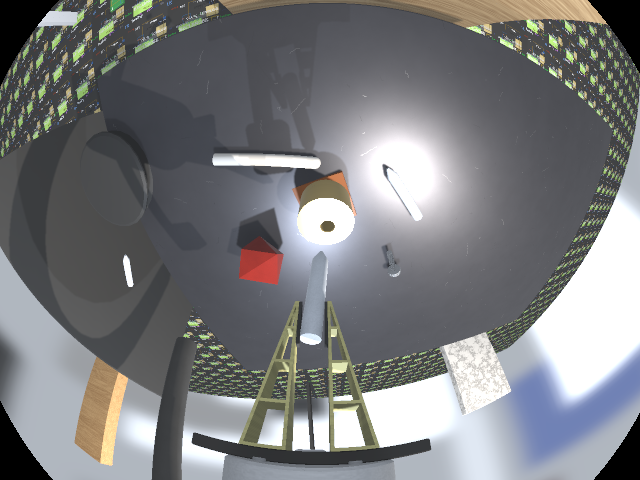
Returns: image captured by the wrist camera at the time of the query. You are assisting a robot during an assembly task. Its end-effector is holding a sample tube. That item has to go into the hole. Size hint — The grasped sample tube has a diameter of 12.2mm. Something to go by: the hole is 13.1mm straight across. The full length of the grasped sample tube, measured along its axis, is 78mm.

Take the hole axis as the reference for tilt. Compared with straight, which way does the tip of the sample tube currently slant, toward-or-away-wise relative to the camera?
Away from the camera
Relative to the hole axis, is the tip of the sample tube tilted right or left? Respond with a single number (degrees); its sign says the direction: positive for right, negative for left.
4
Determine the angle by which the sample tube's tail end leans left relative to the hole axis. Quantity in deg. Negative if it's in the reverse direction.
4
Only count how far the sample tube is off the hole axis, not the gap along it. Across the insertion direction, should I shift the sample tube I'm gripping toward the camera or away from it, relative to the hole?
I should shift it away from the camera.
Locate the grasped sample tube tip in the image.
[321, 252]
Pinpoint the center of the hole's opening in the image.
[327, 226]
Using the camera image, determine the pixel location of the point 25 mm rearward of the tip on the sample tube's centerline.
[318, 273]
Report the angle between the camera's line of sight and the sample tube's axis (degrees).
38
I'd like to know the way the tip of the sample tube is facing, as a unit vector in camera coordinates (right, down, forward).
[0.07, -0.58, 0.81]
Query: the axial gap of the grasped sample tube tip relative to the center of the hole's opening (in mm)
40.9
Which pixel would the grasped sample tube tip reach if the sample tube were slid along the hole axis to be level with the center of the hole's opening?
[321, 223]
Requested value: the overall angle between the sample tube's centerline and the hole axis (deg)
6
